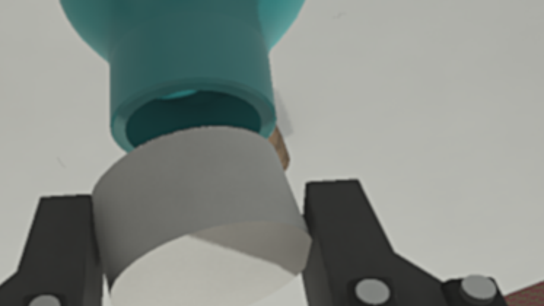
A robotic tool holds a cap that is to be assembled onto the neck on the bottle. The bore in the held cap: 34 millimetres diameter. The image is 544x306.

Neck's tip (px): (193, 129)
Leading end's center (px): (184, 187)
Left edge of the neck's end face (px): (113, 134)
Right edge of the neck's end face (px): (273, 124)
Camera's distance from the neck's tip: 15.0 cm
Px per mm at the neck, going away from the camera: 2.7
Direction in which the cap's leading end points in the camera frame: [-0.23, -0.82, 0.53]
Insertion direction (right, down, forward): [-0.03, -0.89, 0.46]
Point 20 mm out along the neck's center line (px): (199, 220)
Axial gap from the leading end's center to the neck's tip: 13.4 mm
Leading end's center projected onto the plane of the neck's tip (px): (181, 127)
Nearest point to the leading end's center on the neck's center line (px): (197, 189)
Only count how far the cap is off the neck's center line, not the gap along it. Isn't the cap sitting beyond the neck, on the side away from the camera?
No
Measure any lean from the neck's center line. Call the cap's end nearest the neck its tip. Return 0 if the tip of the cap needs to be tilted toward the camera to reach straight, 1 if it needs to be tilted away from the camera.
0
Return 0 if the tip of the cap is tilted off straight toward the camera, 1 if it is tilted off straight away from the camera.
1
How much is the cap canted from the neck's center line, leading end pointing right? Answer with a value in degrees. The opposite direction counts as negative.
-12
